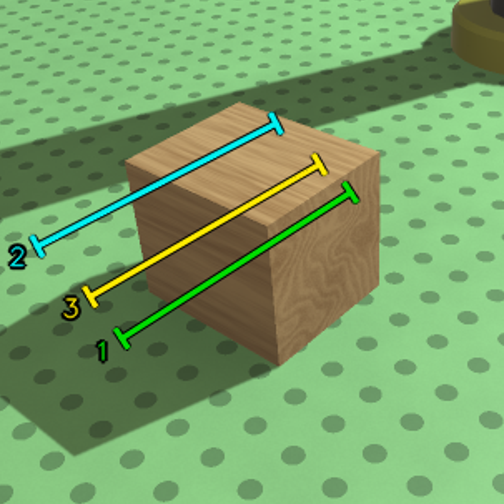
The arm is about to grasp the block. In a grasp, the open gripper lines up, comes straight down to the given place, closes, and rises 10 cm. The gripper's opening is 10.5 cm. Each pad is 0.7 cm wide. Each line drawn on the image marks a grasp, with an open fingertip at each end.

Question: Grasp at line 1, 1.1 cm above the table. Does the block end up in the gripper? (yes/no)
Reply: yes
